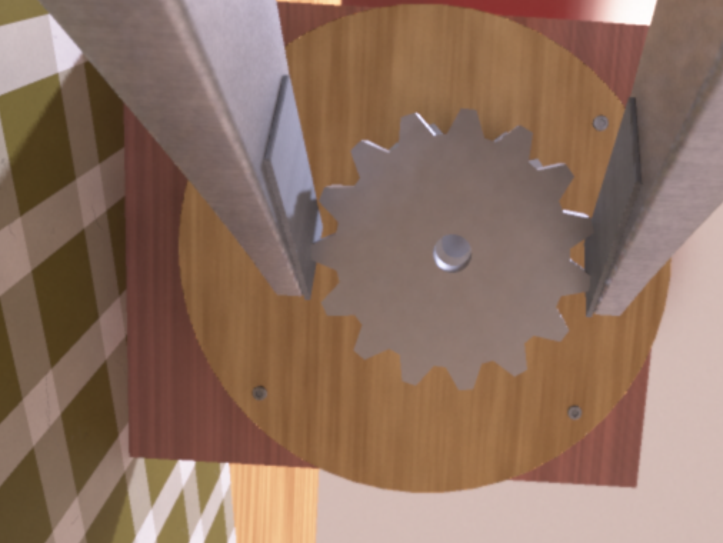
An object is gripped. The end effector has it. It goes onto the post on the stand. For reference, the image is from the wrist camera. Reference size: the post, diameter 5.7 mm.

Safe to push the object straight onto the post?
Yes. It's lined up and straight, so slide it straight on.
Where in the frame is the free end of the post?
(456, 243)
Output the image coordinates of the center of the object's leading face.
(453, 247)
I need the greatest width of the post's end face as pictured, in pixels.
29
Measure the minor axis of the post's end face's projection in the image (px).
28
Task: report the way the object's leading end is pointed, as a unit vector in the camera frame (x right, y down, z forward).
[0.01, -0.18, 0.98]
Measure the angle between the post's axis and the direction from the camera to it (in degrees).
6.9
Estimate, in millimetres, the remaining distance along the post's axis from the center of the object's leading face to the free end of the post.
Hard to tell when looking along the axis: probably 0 to 8 mm. A side view would settle it.
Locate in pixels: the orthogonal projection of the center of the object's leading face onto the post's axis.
(455, 247)
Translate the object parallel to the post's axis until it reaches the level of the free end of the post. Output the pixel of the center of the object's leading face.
(454, 244)
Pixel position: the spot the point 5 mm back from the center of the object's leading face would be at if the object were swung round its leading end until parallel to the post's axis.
(452, 250)
